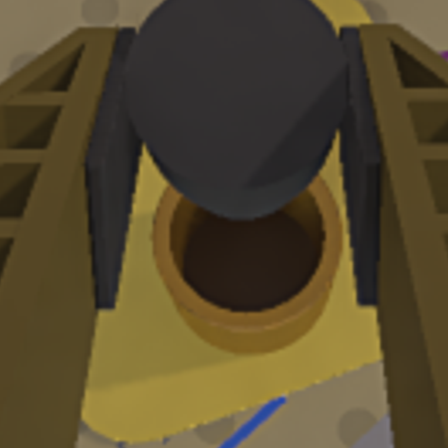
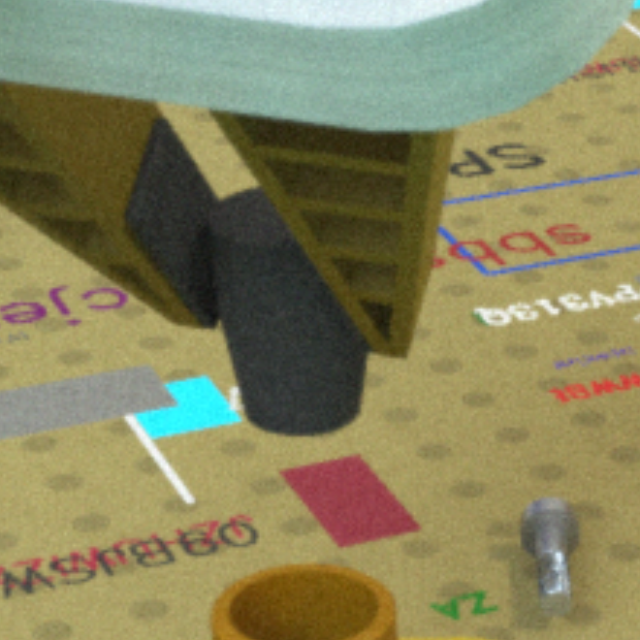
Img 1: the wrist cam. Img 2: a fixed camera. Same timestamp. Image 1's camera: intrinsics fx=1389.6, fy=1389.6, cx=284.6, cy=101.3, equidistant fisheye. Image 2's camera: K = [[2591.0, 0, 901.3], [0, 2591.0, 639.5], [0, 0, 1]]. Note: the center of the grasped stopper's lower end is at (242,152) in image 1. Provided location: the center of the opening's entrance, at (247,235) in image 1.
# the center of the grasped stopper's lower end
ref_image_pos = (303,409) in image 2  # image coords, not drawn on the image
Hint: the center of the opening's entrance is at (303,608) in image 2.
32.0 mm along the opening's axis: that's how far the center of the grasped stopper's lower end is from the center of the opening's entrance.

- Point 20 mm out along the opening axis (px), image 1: (244,207)
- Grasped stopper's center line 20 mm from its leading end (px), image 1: (238,108)
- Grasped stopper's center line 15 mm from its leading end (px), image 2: (297,317)
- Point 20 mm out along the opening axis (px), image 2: (296,494)
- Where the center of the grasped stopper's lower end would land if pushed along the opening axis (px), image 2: (314,593)
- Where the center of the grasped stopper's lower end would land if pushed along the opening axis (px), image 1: (246,205)
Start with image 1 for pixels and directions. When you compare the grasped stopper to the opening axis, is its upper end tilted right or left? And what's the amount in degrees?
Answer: 0 degrees
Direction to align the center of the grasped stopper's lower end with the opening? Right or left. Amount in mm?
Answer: 0 mm
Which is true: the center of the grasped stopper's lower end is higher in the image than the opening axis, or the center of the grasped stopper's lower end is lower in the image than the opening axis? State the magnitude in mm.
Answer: 5 mm higher
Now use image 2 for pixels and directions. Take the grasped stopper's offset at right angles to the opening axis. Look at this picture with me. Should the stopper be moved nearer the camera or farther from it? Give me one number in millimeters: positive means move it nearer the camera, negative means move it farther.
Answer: +4 mm
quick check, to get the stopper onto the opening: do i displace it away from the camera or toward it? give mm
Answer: toward the camera, 4 mm
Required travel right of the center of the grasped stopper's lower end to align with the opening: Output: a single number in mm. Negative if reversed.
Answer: -2
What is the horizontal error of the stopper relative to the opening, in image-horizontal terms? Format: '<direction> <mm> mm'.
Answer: right 2 mm
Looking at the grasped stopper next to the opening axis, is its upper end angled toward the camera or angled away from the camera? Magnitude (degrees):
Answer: 0 degrees
